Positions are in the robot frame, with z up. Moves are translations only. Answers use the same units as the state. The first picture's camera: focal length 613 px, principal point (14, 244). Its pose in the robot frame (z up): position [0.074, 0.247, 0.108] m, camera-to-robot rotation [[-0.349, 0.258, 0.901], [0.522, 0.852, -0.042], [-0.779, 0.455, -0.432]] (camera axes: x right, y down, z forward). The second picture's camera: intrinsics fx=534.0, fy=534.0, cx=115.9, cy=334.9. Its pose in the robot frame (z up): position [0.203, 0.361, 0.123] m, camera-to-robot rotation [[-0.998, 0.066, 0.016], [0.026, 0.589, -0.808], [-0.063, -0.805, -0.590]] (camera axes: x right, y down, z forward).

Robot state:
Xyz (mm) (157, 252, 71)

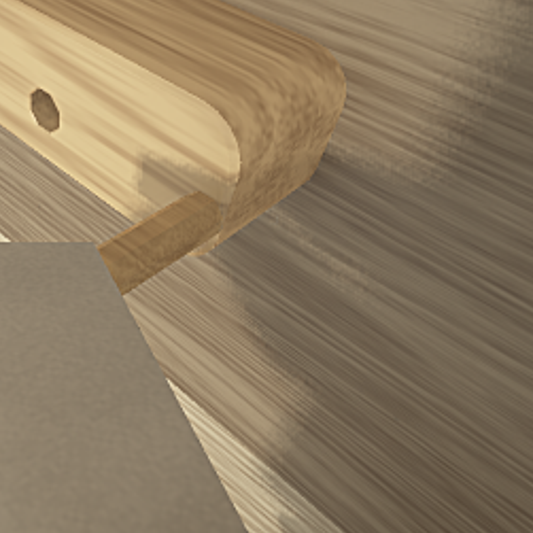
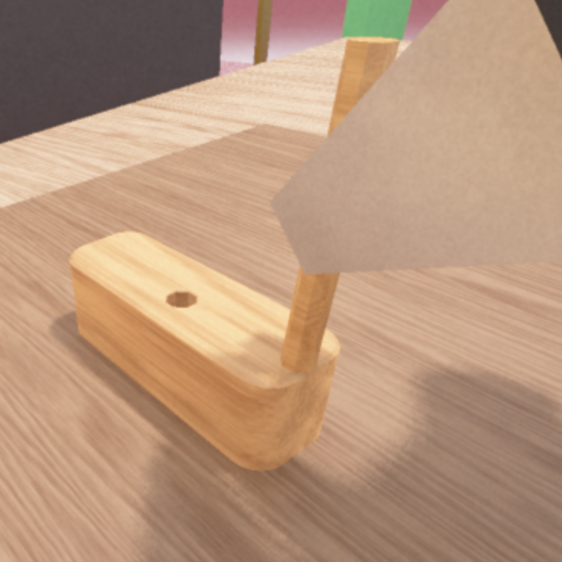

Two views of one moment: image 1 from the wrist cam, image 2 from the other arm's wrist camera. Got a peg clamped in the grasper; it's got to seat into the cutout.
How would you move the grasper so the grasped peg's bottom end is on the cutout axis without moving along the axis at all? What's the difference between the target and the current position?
(26, -35, 0)
